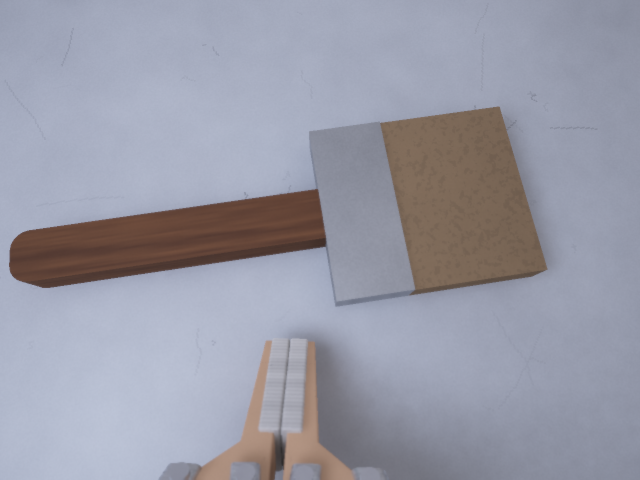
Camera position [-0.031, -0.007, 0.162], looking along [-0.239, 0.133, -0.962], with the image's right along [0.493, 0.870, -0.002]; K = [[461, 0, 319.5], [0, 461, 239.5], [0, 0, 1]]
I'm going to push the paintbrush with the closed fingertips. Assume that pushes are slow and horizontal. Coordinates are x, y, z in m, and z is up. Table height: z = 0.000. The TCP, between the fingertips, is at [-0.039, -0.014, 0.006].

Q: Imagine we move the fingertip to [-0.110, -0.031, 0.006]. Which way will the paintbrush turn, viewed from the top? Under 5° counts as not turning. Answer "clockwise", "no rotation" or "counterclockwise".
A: clockwise

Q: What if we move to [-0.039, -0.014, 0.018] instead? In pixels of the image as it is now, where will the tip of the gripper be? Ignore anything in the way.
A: [288, 357]

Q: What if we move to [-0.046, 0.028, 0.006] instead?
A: [387, 277]
